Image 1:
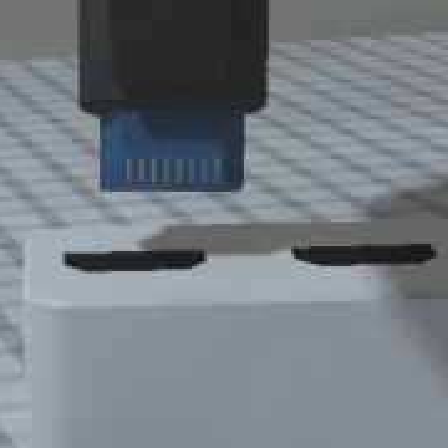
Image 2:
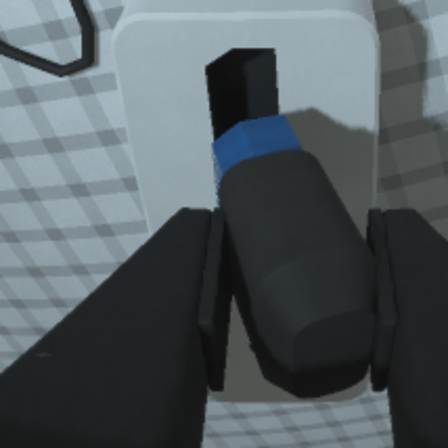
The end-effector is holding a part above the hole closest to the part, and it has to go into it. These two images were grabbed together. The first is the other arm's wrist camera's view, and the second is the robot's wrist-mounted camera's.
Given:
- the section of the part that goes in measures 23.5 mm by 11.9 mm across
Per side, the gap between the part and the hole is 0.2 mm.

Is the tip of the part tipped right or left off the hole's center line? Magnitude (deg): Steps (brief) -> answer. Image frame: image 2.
Tip at (249, 173)
30 mm back along its center line: (309, 309)
If it were straight, that would be at (237, 315)
The difference has a component of 72.0 px right
At about 7.62 px/mm, that's 72.0 / 7.62 = 9.4 mm
Its back end leans asin(9.4 / 30) = 18° that way, so its tip points left
So: 18° left
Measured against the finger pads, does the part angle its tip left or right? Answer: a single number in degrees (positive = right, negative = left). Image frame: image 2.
-18
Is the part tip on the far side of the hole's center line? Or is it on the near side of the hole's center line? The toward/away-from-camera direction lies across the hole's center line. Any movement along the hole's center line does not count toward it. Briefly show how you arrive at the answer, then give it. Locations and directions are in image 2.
Image 2: tip at (249, 173), hole at (243, 105)
Image 1: tip at (171, 188), hole at (134, 261)
Let g be the gap along the axis, d the offset away from image 2's camera, and s the offset to the right in image 2
s ≈ 2.1 mm
In image 2 it looks 11.5 mm out along the axis: 0.6 g + 0.8 d - 0.01 s = 11.5
In image 1 it looks 11.4 mm out along the axis: 0.97 g - 0.03 d + 0.26 s = 11.4
Solving: g = 11.4 mm, d = 5.9 mm
So: Far side
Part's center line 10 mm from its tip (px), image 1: (172, 123)
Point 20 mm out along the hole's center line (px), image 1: (134, 136)
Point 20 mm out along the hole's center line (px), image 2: (235, 181)
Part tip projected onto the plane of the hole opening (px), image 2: (253, 132)
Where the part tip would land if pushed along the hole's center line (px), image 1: (170, 258)
